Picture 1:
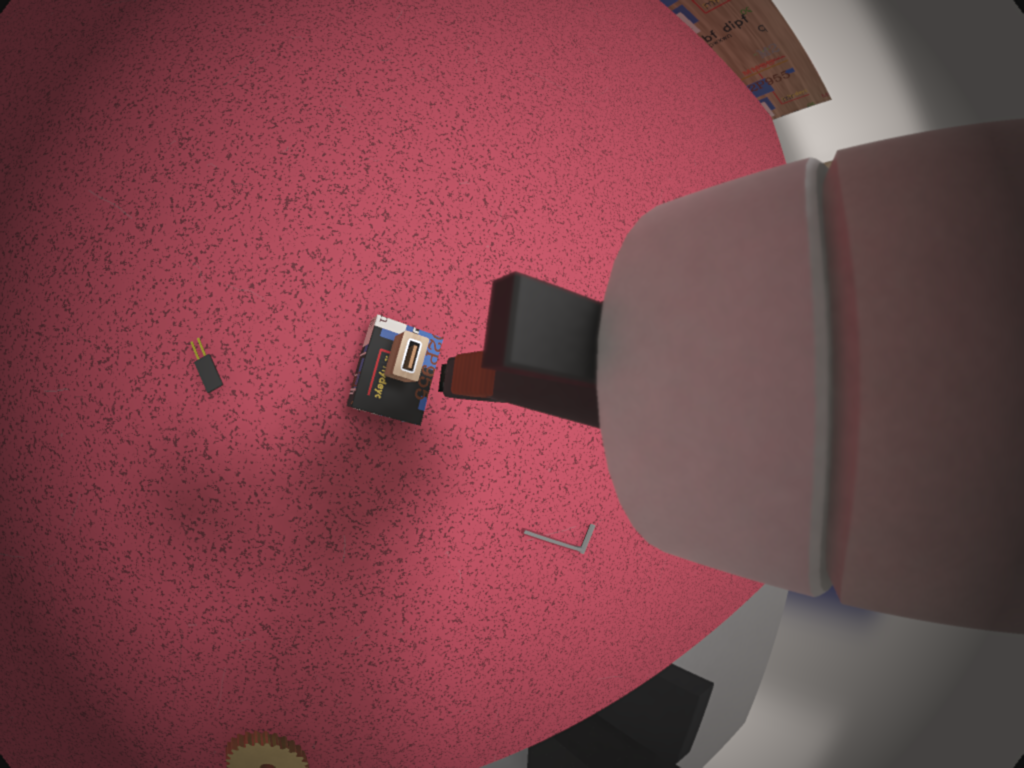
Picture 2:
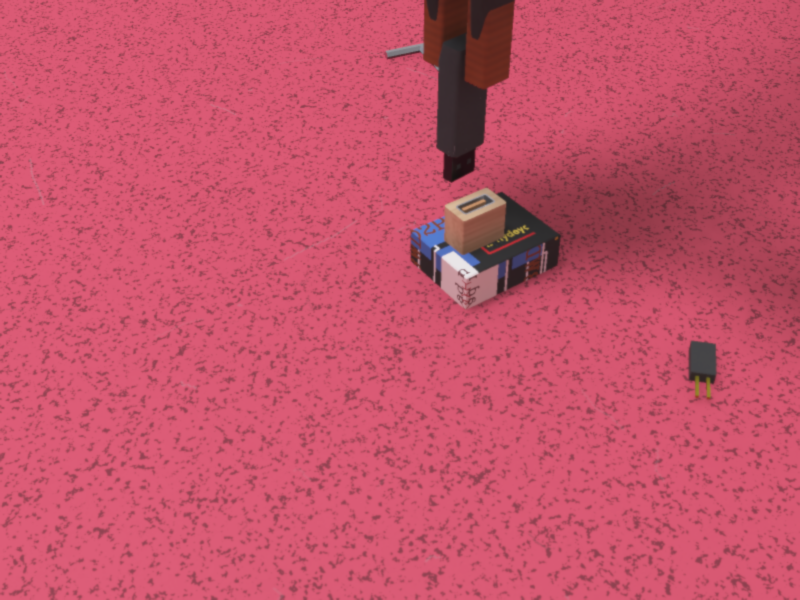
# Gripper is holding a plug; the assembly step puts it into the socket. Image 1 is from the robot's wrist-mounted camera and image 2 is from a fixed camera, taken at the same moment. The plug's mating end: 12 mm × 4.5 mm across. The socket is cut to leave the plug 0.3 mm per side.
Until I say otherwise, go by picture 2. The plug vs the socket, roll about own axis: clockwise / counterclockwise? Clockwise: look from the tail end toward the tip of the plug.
Counterclockwise
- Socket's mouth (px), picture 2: (475, 204)
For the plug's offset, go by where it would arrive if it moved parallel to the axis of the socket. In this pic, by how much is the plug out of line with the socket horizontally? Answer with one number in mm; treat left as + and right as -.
+6.3 mm
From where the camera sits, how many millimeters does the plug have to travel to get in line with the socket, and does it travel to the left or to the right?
6.3 mm, to the right
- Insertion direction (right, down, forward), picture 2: [0.02, 0.76, 0.65]
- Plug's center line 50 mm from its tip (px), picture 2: (464, 45)
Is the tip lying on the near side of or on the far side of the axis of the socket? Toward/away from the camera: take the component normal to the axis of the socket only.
Far side
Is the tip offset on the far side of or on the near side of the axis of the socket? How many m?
Far side, 0.0160 m
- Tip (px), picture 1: (444, 378)
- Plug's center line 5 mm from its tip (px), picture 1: (449, 378)
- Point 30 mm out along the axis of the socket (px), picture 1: (437, 348)
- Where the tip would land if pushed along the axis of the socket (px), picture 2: (458, 177)
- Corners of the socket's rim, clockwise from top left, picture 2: (456, 206), (485, 194), (494, 201), (465, 213)
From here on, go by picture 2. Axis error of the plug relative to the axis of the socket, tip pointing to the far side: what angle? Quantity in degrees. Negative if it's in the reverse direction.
-1
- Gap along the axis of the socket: 0.0013 m
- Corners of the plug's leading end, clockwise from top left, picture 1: (441, 363), (450, 365), (447, 393), (437, 391)
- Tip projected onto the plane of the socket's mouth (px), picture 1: (443, 378)
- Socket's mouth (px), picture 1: (411, 355)
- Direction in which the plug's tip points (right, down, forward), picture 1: [-0.54, 0.00, 0.84]
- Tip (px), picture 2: (458, 174)
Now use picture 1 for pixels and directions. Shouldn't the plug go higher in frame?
Yes
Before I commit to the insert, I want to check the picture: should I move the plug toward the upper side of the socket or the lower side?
Move it toward the upper side in the picture.
